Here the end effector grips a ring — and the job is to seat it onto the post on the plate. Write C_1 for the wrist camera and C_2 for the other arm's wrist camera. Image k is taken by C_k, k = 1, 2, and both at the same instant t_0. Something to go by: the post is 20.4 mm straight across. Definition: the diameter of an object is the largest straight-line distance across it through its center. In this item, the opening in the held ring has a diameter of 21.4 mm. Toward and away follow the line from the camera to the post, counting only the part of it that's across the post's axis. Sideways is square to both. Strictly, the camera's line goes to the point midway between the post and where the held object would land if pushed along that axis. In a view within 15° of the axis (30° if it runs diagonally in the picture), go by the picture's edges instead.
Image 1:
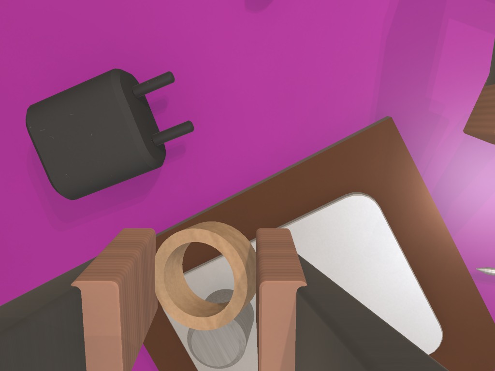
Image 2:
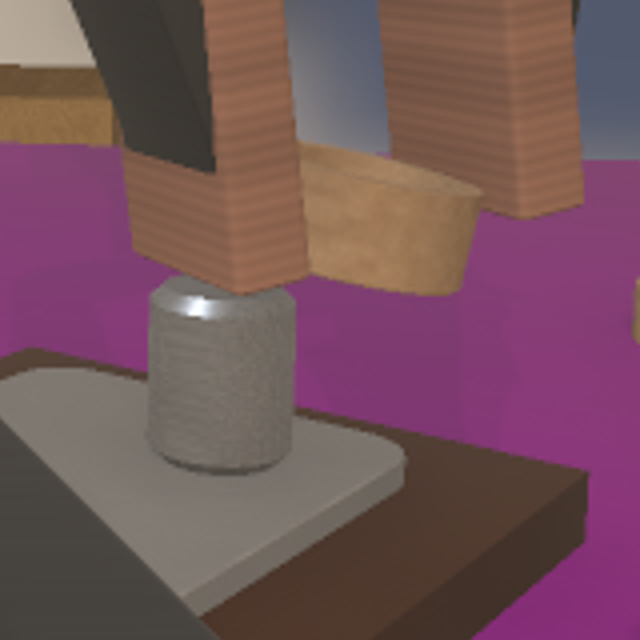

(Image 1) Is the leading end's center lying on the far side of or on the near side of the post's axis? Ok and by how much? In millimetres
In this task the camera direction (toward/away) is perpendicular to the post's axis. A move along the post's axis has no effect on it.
Near side, 28 mm
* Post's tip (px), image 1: [215, 344]
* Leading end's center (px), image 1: [214, 268]
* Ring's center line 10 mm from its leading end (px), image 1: [200, 277]
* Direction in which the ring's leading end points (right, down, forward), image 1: [0.32, -0.10, 0.94]
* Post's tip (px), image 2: [222, 286]
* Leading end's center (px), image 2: [338, 259]
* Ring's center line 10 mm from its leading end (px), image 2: [357, 180]
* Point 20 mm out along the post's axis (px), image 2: [226, 145]
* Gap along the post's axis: 10 mm
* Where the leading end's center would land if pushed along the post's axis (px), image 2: [336, 343]
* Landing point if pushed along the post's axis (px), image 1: [221, 257]
